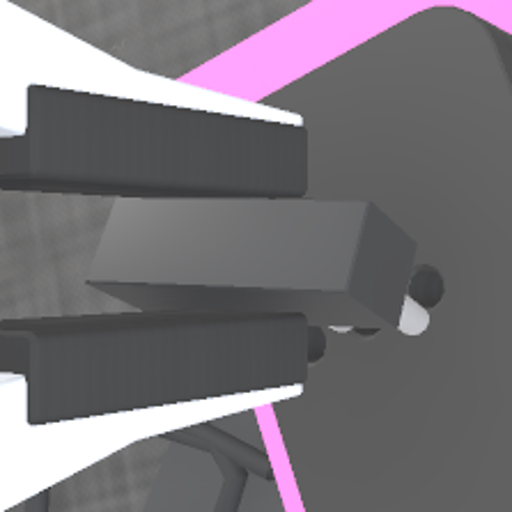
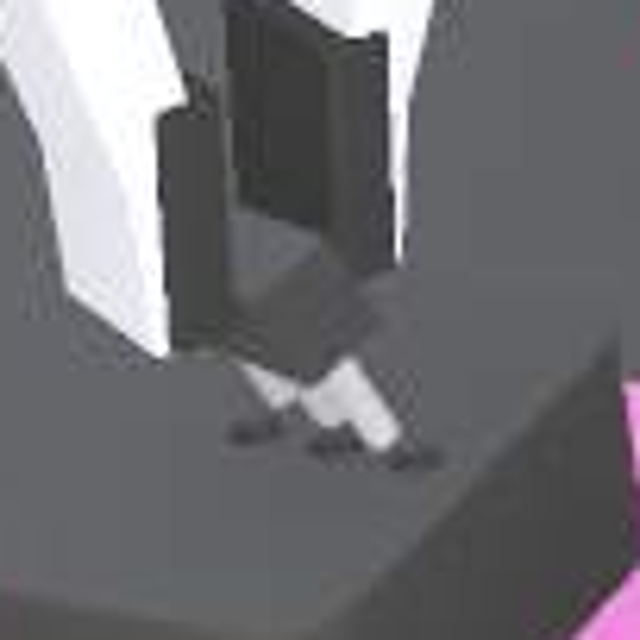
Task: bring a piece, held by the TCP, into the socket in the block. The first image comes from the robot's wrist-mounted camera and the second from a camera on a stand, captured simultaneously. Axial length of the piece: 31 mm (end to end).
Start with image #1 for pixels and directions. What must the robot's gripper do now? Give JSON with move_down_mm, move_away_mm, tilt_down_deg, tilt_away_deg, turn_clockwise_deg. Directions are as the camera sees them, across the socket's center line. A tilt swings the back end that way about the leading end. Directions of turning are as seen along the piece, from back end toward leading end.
{"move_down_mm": -0.1, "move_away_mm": -0.3, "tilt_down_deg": 19, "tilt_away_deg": 9, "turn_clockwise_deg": -23}

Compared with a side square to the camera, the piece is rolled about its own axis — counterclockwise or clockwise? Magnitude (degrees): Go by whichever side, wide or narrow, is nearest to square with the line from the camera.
Counterclockwise, 27 deg
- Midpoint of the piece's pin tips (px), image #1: (344, 318)
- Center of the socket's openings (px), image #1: (364, 316)
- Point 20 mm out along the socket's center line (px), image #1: (275, 318)
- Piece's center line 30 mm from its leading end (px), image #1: (232, 245)
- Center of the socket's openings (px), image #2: (336, 444)
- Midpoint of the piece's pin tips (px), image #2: (333, 415)
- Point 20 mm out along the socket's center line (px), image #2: (313, 311)
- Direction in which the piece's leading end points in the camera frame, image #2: [0.38, 0.73, 0.57]
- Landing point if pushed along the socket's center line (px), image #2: (338, 444)
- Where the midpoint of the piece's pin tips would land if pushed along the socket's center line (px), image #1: (362, 317)
